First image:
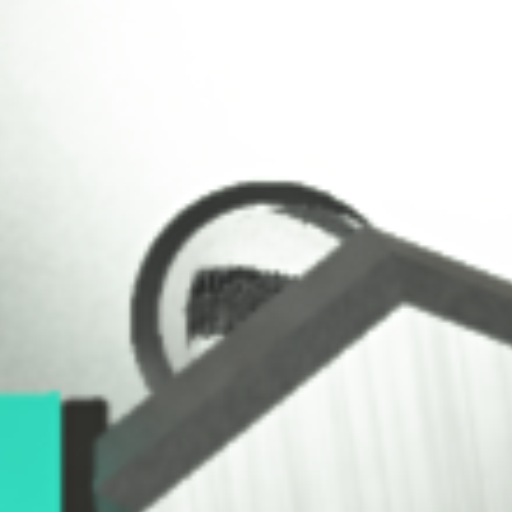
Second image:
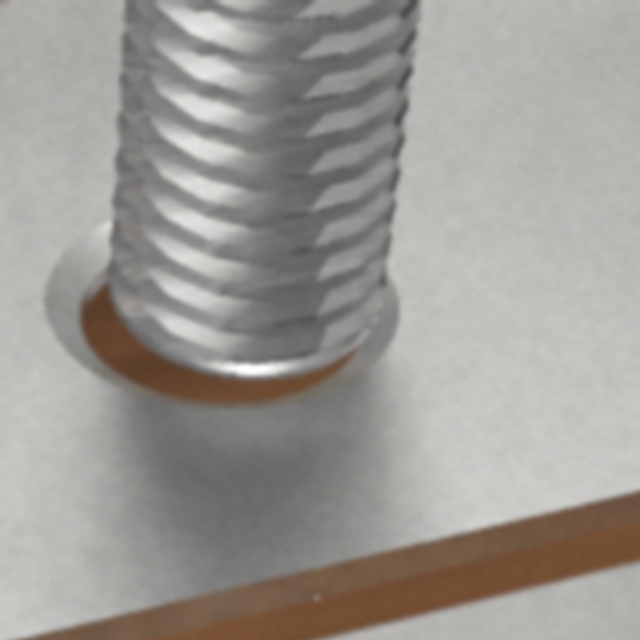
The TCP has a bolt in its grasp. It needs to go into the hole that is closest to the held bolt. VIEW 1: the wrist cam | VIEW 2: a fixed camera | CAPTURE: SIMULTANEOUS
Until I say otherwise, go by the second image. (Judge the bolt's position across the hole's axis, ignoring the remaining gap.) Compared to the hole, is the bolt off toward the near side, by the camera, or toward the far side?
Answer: Toward the near side, 1.5 mm.

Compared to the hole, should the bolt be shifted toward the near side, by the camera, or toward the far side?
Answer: Toward the far side, 1.5 mm.

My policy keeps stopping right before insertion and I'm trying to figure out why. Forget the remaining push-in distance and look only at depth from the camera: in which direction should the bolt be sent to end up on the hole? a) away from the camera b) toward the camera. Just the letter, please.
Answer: a

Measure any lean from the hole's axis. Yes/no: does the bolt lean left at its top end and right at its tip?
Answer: no

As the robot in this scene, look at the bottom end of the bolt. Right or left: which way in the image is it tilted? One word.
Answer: left

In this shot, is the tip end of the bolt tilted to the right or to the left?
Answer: It's tilted to the left.

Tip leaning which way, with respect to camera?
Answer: Away from the camera.

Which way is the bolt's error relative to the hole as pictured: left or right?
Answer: Right

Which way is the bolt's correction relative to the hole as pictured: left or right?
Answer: Left
